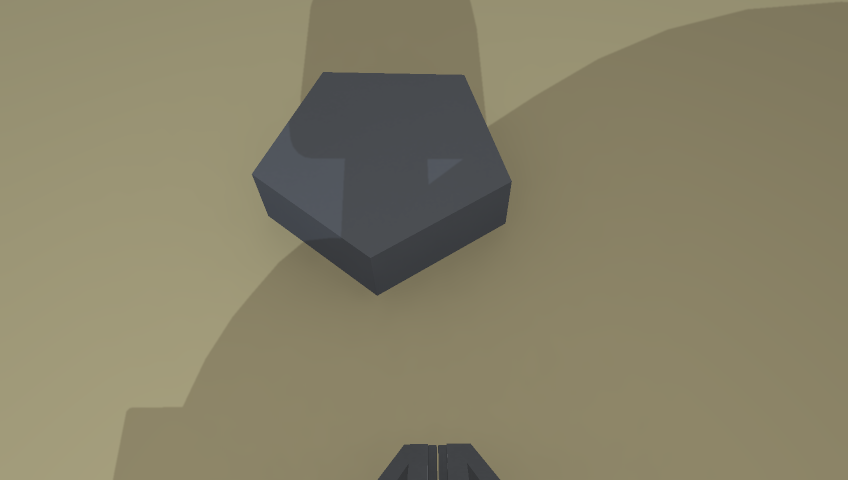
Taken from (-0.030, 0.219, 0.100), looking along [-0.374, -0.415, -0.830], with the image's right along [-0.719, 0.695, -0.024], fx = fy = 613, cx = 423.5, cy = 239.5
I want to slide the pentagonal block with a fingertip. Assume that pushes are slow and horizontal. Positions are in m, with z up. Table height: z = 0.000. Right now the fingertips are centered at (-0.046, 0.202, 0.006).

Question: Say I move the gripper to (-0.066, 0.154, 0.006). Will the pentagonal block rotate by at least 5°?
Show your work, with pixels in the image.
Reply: The push goes from (437, 461) to (336, 203).
In the image, it goes mostly up.
The center of mass is at (386, 168).
The push's line passes left of the center of mass.
Pushing up, left of the center of mass, turns it clockwise.
Answer: Yes.
